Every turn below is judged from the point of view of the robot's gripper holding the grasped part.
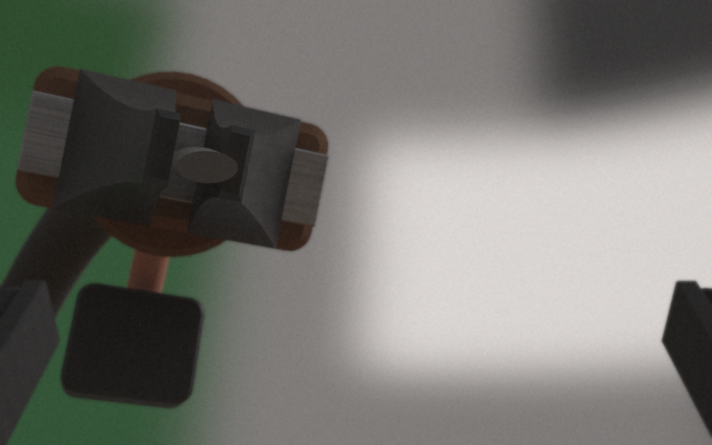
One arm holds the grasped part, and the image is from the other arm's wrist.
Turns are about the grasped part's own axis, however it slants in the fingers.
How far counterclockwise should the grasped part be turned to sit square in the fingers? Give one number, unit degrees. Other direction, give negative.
10
